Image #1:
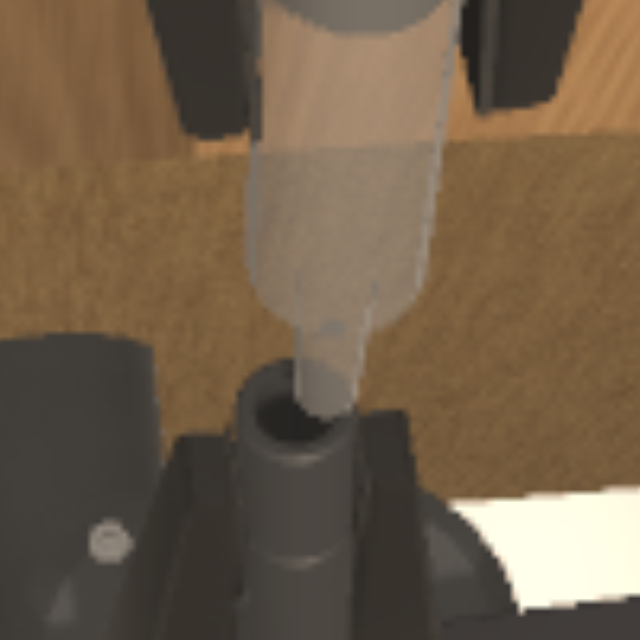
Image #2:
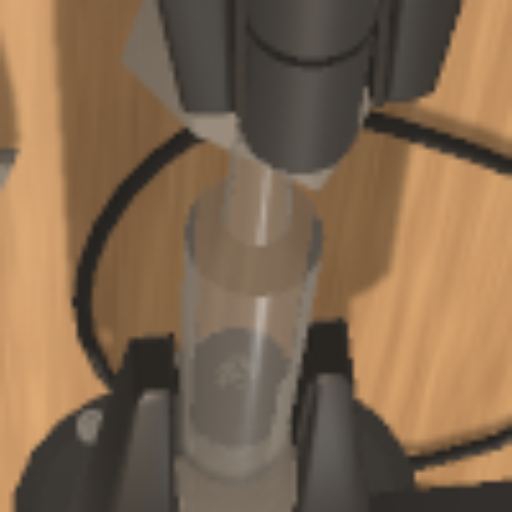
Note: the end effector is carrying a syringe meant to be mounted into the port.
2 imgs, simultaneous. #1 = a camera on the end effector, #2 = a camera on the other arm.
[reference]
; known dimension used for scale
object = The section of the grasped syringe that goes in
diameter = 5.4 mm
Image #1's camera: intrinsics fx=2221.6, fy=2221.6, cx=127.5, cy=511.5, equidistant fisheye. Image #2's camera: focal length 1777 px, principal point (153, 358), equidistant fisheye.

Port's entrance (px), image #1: (295, 407)
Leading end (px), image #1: (326, 390)
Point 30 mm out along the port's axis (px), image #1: (291, 149)
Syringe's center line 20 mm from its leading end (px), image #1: (338, 236)
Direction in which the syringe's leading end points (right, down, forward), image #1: [0.04, 0.44, 0.90]
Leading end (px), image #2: (266, 124)
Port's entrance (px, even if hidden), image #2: (298, 123)
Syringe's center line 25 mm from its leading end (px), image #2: (249, 275)
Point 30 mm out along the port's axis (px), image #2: (281, 288)
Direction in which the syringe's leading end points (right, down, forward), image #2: [0.00, -0.40, -0.92]
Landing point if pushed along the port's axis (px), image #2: (266, 119)
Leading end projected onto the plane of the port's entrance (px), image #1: (326, 396)
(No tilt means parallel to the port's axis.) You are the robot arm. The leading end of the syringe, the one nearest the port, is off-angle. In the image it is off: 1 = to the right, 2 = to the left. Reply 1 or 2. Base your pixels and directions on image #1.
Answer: 2
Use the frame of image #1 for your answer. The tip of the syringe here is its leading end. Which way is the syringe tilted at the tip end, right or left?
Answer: Left
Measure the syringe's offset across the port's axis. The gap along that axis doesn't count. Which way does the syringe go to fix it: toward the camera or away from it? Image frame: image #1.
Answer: Toward the camera, 0.9 mm.
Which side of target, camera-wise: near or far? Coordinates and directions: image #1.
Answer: Far.
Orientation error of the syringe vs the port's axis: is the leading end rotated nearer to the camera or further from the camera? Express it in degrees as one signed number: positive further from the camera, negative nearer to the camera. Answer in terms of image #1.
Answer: 2
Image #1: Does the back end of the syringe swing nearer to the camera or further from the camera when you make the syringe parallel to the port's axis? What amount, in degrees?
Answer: 2° further
